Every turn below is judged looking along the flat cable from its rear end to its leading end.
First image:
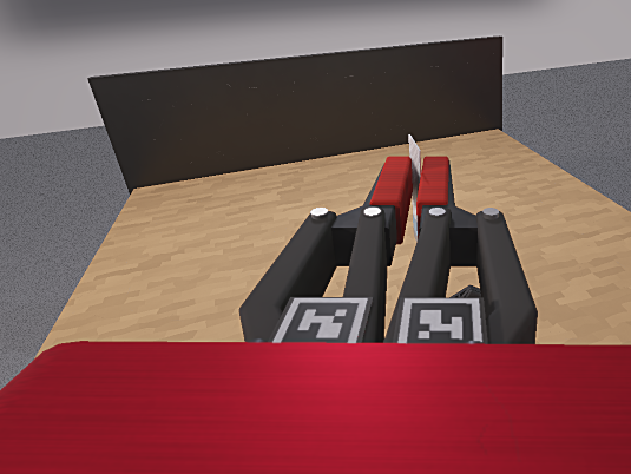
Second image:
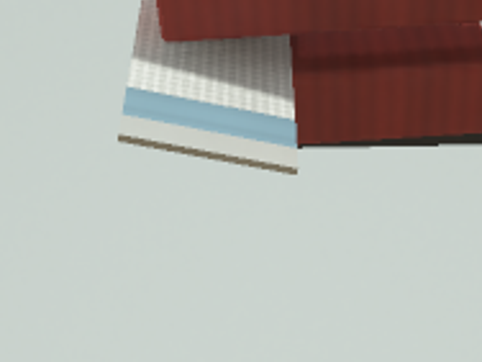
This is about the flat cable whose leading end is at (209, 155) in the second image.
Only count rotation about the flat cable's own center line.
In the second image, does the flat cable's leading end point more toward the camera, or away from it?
toward

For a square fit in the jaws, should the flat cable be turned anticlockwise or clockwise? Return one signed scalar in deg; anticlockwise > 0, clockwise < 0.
-16

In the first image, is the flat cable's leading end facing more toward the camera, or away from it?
away
